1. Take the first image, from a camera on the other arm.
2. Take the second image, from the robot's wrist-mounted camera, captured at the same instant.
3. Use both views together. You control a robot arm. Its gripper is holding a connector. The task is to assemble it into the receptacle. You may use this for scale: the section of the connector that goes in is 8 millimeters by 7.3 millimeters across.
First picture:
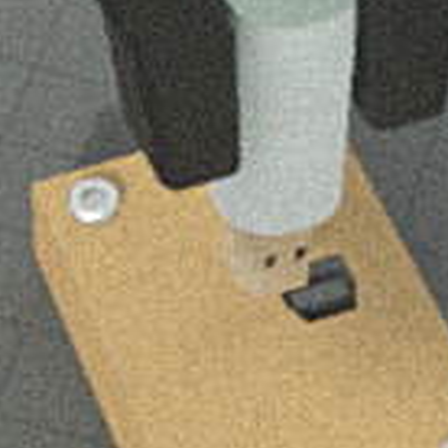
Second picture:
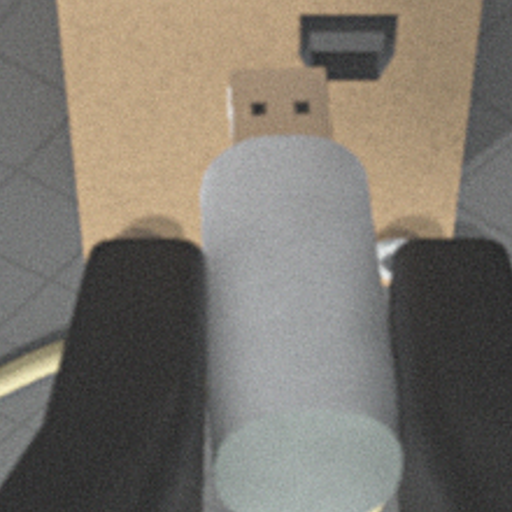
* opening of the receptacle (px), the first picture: (319, 289)
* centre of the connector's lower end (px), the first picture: (269, 269)
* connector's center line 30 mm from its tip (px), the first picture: (282, 69)
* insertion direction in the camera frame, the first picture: [0.00, 0.64, 0.77]
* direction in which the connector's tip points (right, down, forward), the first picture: [-0.01, 0.72, 0.69]
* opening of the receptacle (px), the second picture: (347, 47)
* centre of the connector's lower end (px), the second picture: (276, 101)
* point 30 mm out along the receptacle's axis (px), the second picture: (360, 311)
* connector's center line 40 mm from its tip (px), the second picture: (307, 456)
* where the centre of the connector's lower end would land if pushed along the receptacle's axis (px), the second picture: (275, 47)
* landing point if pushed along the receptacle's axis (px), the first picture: (266, 305)

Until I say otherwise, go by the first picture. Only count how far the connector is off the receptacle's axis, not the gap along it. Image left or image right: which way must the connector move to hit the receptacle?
Image right

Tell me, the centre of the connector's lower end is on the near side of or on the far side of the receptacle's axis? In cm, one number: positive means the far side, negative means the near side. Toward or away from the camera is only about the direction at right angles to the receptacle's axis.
-0.28

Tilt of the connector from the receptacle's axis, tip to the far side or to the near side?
near side

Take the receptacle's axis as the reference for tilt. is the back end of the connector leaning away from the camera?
yes

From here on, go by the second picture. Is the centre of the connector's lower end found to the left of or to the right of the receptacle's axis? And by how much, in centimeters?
left, 0.63 cm

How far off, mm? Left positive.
6.3 mm
